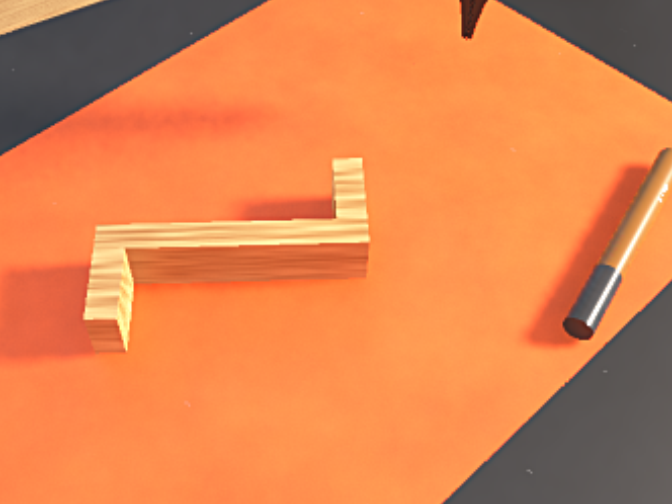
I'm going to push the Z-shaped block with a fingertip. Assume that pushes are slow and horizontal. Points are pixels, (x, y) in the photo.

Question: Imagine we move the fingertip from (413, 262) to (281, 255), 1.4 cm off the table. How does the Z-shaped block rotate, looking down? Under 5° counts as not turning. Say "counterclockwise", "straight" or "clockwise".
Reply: straight
